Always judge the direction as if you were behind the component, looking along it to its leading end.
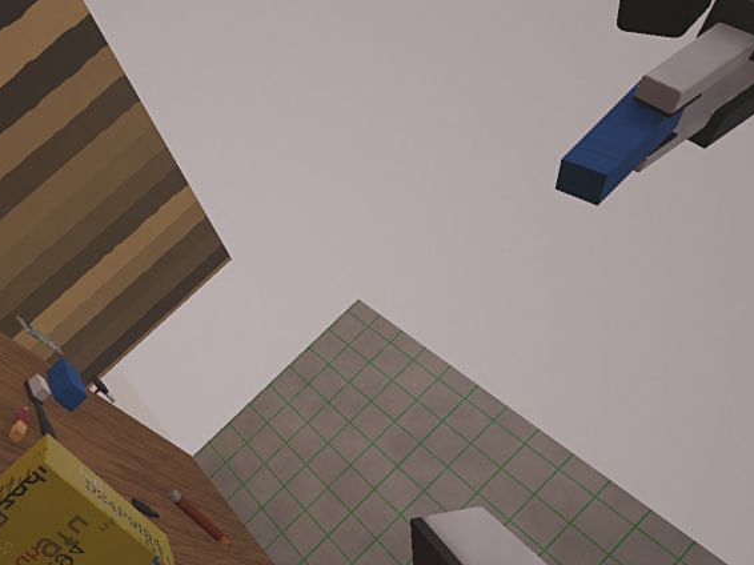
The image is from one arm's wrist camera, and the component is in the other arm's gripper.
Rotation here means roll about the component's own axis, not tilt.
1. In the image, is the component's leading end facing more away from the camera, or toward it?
toward

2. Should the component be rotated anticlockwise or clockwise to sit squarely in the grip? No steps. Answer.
anticlockwise
